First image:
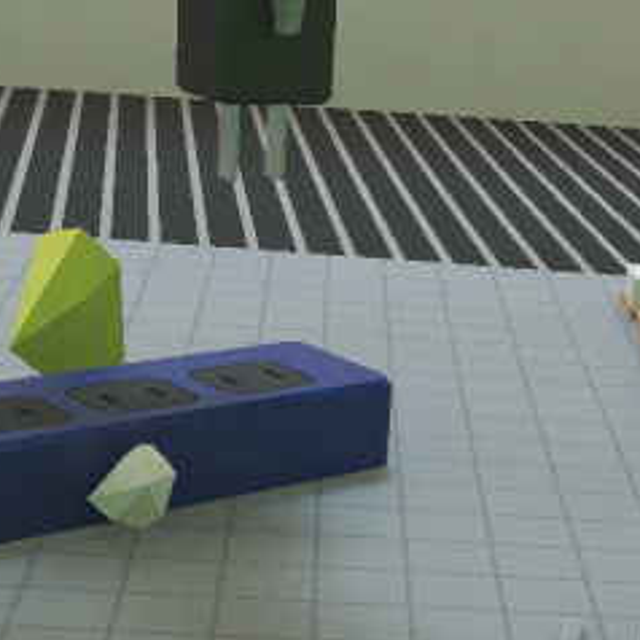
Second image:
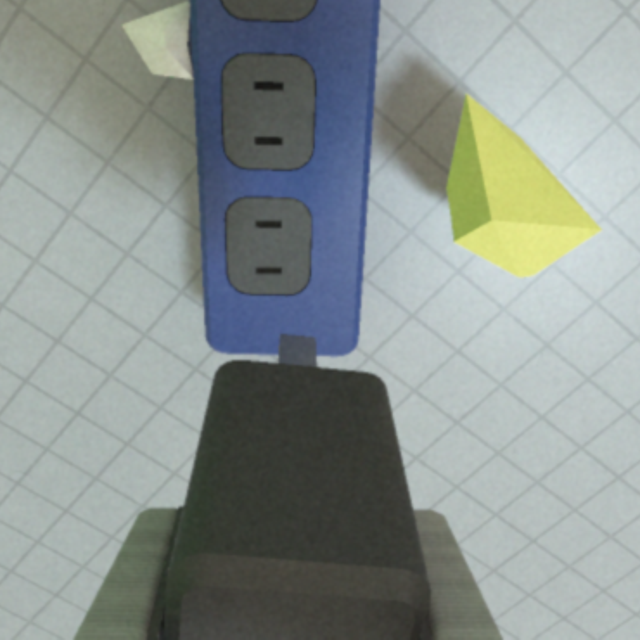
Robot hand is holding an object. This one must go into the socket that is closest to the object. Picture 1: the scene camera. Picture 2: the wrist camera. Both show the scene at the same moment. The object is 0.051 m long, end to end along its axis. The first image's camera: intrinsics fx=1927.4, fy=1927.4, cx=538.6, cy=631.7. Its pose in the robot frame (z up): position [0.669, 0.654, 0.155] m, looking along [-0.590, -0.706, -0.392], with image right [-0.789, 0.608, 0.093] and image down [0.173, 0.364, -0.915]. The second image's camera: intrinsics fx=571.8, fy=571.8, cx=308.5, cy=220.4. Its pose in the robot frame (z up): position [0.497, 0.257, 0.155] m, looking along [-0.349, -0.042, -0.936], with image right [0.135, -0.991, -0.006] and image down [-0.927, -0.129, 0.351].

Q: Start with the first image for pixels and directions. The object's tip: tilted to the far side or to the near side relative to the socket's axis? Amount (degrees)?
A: Near side, 1 deg

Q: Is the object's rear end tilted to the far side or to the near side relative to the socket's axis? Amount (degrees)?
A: Far side, 1 deg

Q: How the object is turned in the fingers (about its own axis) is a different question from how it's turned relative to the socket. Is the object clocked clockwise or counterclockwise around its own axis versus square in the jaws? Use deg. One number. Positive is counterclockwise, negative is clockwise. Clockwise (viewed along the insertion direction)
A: -6

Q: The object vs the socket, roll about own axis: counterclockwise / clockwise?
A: Clockwise

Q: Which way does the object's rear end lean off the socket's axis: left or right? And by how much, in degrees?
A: 0 deg

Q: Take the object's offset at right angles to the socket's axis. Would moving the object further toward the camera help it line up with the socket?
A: Yes

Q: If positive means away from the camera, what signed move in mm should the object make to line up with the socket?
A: -8.4 mm
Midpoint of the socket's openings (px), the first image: (251, 377)
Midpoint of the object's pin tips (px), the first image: (251, 179)
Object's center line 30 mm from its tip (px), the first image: (255, 47)
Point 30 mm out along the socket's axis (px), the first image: (256, 253)
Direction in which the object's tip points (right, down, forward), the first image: [-0.09, 0.92, 0.37]
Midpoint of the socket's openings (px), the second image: (268, 247)
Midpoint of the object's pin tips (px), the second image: (293, 367)
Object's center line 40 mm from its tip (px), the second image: (288, 578)
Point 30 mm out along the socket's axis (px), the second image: (257, 306)
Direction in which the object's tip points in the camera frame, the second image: [-0.01, -0.37, 0.93]
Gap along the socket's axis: 45.8 mm
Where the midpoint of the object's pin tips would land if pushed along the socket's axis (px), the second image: (299, 261)
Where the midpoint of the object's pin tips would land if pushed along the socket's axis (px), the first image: (244, 367)
